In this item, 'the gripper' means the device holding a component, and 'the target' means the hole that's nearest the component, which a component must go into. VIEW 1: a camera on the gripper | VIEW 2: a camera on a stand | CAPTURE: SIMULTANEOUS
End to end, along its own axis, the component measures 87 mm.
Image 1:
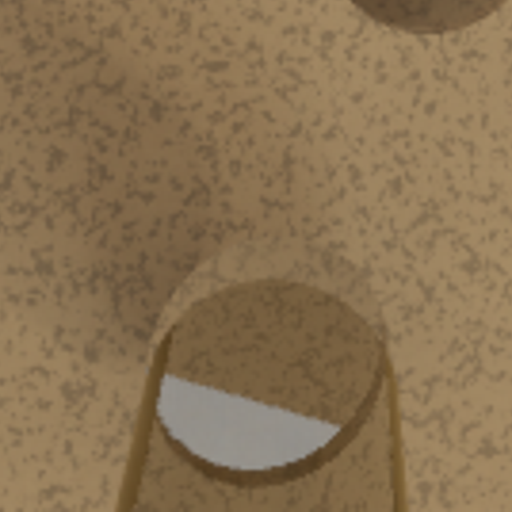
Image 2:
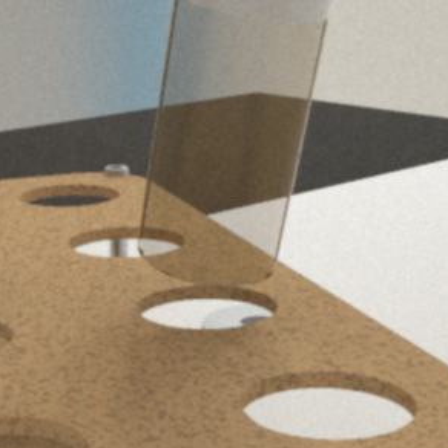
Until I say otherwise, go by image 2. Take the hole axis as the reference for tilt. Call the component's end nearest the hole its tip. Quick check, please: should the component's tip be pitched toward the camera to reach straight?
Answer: Yes
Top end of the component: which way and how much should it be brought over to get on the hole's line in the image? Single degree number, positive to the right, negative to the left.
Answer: -10°
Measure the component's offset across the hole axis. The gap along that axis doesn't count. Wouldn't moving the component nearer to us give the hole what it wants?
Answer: No
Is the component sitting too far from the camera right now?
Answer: No
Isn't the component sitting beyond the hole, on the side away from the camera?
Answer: No
